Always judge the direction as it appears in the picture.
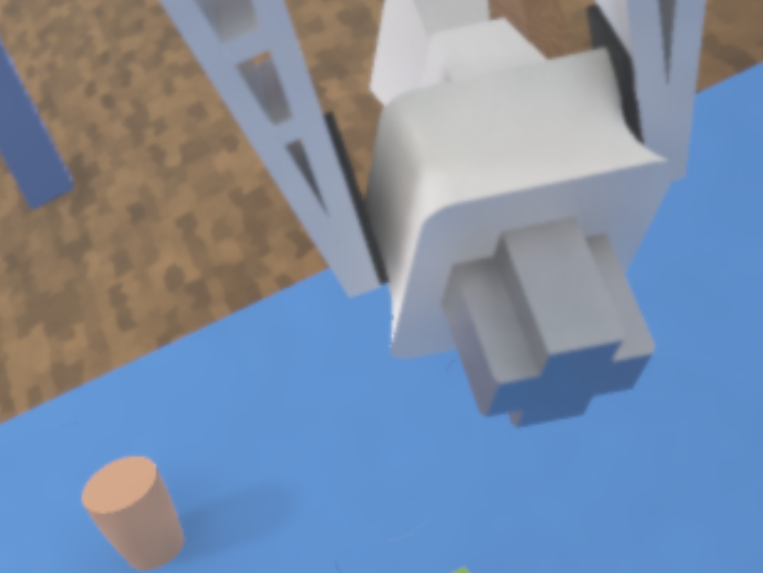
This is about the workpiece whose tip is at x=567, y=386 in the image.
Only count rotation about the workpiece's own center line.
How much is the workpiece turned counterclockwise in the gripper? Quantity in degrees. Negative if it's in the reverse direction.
-16
